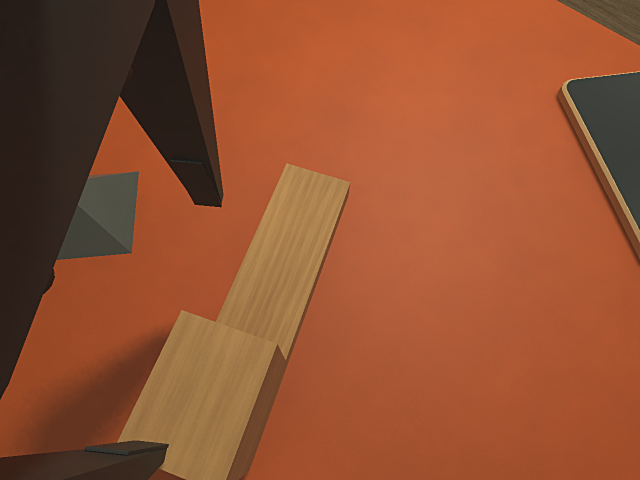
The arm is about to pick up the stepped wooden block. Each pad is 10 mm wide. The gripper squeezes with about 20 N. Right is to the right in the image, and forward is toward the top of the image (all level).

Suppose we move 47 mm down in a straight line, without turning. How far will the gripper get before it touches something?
About 9 mm
